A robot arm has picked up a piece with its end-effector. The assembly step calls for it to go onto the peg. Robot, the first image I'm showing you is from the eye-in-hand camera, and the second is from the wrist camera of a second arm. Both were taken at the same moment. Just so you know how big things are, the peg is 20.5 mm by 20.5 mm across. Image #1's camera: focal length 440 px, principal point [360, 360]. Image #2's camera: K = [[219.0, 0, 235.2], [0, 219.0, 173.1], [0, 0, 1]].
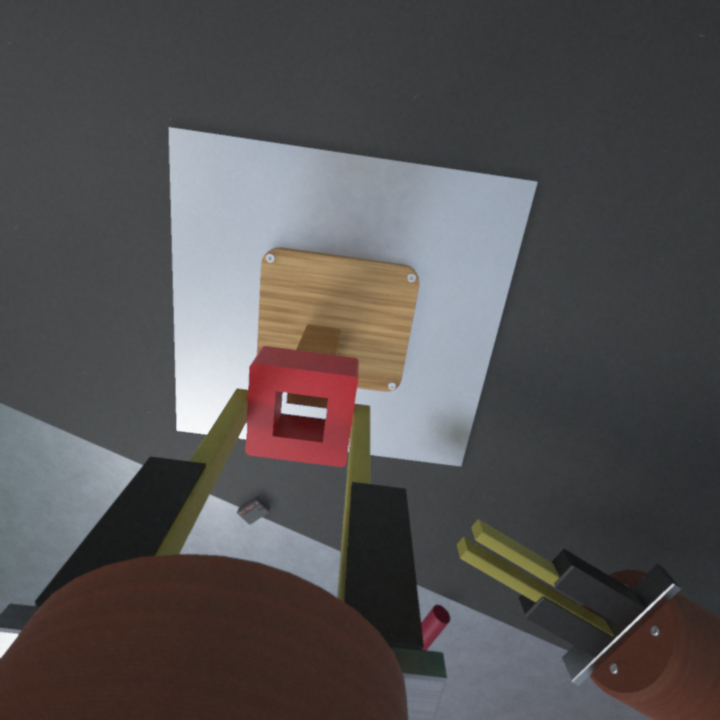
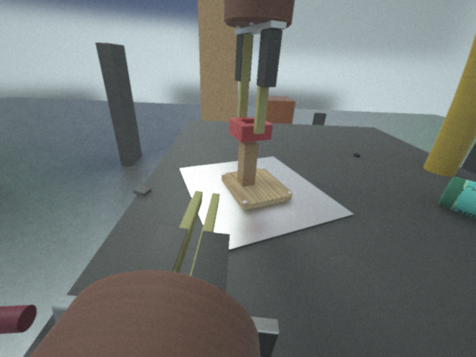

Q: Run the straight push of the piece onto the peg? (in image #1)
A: Yes. It's lined up and straight, so slide it straight on.
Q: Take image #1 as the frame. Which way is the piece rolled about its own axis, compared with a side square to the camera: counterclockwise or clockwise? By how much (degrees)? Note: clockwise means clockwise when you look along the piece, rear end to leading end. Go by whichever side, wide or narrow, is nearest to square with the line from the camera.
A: counterclockwise, 10°
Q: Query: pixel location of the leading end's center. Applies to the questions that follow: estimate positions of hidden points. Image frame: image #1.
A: [306, 395]
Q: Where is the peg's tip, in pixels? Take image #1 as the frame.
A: [308, 387]
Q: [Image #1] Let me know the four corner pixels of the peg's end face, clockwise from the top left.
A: [289, 365], [332, 371], [327, 408], [286, 403]
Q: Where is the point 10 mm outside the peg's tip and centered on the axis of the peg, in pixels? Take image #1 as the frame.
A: [305, 397]
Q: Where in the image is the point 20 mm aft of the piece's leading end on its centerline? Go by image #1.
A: [299, 417]
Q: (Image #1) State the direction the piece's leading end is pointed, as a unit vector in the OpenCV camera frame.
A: [0.02, -0.38, 0.92]
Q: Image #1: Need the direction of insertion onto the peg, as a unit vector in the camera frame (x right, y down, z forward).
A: [0.02, -0.38, 0.92]
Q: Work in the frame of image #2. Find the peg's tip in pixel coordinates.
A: [248, 142]
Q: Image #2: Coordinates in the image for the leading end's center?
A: [249, 136]
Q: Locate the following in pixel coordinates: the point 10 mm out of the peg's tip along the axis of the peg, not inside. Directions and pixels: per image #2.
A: [249, 135]
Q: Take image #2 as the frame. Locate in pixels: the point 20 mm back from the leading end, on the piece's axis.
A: [250, 121]
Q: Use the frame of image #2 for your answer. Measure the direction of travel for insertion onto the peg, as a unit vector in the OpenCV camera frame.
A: [-0.04, 0.89, 0.46]
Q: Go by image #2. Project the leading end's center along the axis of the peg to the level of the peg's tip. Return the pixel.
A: [248, 142]
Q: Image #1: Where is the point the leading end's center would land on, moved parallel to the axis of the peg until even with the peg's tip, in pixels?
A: [308, 387]
